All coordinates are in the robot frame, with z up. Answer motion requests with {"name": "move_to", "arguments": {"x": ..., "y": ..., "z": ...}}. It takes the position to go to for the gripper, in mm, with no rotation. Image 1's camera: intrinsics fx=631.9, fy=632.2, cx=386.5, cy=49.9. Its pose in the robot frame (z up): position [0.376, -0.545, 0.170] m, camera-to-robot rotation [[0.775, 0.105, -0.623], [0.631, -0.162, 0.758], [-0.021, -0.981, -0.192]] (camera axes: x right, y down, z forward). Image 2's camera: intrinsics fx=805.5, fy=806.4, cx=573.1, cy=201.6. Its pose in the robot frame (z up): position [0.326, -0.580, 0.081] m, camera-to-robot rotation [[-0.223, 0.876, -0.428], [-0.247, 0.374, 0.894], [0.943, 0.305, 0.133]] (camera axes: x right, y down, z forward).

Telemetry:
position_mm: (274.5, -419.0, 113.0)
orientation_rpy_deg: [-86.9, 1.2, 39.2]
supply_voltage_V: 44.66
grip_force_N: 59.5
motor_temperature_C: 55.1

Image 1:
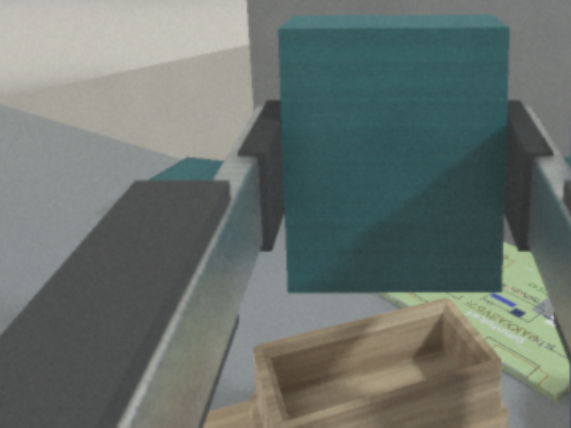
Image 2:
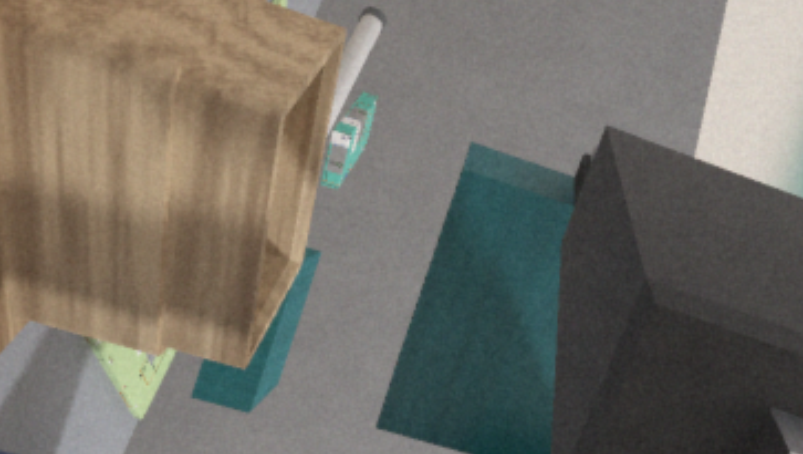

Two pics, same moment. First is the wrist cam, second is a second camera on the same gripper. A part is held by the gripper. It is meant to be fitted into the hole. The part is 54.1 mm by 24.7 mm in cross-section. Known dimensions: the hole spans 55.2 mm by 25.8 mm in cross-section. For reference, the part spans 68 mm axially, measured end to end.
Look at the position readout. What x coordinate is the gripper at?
274.5
